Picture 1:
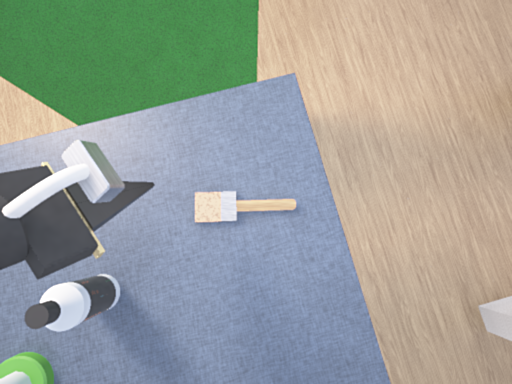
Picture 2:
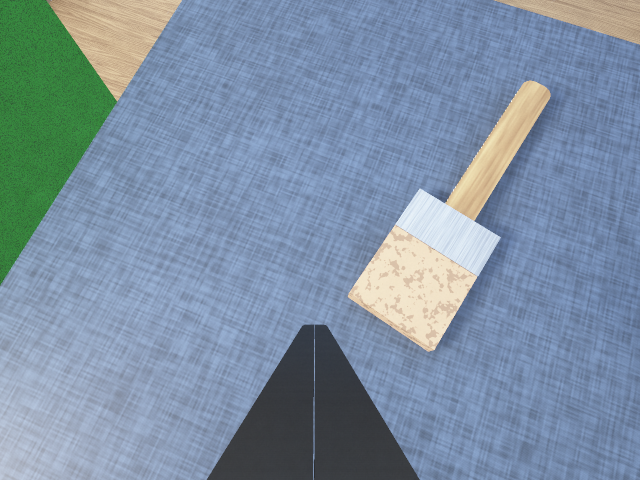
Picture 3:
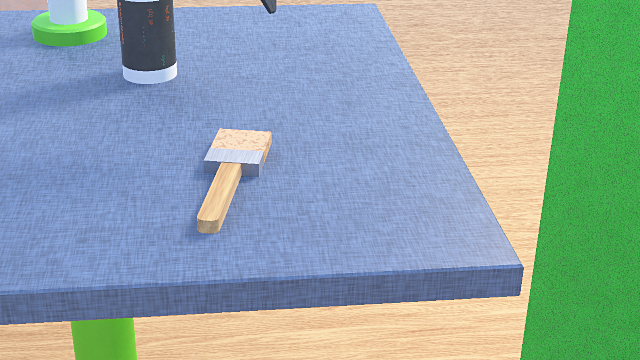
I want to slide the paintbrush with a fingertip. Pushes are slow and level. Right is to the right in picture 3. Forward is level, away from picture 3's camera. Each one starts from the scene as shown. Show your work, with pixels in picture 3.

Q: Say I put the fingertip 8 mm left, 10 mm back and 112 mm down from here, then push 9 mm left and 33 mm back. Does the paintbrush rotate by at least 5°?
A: Center of mass: (232, 167)
Path: (264, 125) to (253, 139)
Looking along the push, its line passes 1 mm left of the center of mass.
That leaves almost no lever to turn it.
Answer: No

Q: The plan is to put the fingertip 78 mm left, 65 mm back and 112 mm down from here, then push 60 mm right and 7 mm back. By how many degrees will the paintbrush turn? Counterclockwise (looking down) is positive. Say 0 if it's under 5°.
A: Center of mass: (232, 167)
Path: (186, 148) to (250, 153)
Looking along the push, its line passes 31 mm left of the center of mass.
Pushing on the left turns it clockwise.
Answer: -21

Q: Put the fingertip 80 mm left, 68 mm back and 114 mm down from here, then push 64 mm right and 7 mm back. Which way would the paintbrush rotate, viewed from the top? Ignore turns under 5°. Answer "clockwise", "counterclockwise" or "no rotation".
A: Center of mass: (232, 167)
Path: (184, 151) to (252, 155)
Looking along the push, its line passes 28 mm left of the center of mass.
Pushing on the left turns it clockwise.
Answer: clockwise

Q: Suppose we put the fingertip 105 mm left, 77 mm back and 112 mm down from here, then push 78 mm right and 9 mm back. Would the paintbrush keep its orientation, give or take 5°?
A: Center of mass: (232, 167)
Path: (156, 153) to (240, 159)
Looking along the push, its line passes 16 mm left of the center of mass.
Pushing on the left turns it clockwise.
Answer: No

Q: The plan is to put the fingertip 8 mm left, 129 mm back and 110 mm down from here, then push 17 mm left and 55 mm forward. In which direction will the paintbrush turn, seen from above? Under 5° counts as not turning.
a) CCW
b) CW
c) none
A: Center of mass: (232, 167)
Path: (257, 180) to (242, 152)
Looking along the push, its line passes 15 mm right of the center of mass.
Pushing on the right turns it counterclockwise.
Answer: a

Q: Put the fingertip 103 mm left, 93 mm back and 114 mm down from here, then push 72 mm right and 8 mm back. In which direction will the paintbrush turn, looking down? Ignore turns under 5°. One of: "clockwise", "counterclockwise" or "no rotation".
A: Center of mass: (232, 167)
Path: (155, 164) to (233, 169)
The line of the push goes through the center of mass.
That leaves almost no lever to turn it.
Answer: no rotation
